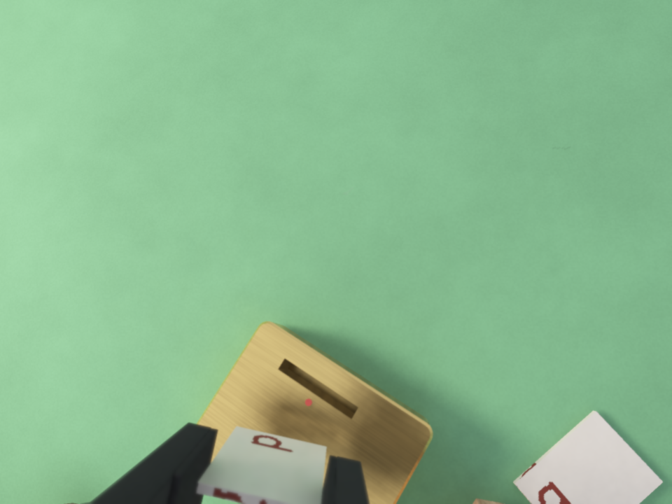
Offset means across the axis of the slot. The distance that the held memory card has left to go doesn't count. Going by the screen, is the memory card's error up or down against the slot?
The error is down on the screen.

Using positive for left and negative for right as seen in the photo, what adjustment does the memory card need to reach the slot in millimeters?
-7.4 mm

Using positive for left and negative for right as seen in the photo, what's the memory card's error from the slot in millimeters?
+7.4 mm

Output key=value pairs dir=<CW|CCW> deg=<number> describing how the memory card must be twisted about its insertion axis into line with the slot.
dir=CW deg=19

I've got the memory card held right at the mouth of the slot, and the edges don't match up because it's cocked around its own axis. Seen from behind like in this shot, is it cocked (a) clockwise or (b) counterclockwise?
b

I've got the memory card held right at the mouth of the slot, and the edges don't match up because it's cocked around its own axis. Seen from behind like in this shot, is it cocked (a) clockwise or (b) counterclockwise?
b

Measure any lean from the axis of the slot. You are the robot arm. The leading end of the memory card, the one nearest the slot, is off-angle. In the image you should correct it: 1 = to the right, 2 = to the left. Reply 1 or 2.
1

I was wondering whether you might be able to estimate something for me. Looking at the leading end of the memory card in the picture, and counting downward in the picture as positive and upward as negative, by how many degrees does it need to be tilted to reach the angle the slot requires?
+11°

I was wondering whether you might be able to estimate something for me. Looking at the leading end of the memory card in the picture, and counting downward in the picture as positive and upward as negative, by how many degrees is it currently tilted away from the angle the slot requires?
-11°

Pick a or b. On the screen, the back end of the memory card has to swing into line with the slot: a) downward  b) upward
b
